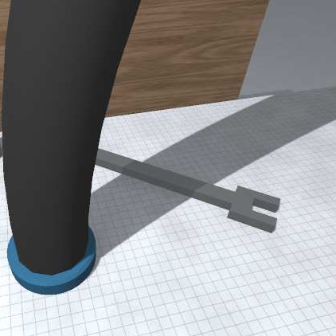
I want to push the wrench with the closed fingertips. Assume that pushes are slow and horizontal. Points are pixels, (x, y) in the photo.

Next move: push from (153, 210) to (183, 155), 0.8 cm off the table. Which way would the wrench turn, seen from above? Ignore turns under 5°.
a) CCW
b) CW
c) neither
b
